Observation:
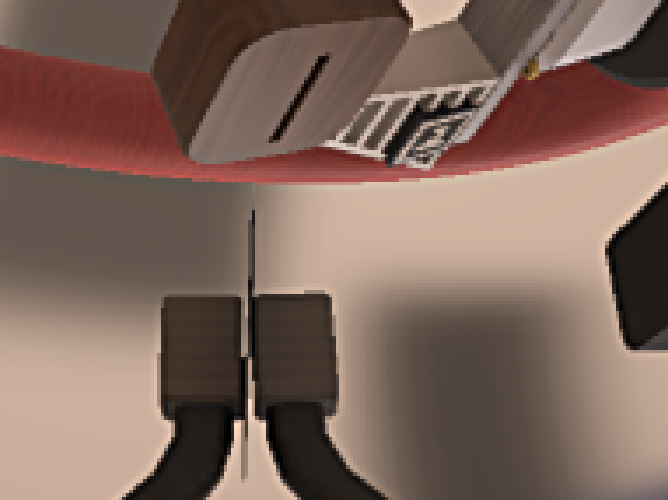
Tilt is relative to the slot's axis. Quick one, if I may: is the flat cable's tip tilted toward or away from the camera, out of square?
Away

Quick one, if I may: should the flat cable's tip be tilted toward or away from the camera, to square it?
Toward

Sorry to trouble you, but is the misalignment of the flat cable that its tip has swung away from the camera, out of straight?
Yes

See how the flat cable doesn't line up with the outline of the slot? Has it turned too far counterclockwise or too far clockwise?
counterclockwise

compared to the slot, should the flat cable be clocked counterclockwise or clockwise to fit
clockwise

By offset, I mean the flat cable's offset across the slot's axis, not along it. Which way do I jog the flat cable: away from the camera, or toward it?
away

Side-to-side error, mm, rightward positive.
-13.6 mm

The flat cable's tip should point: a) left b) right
a
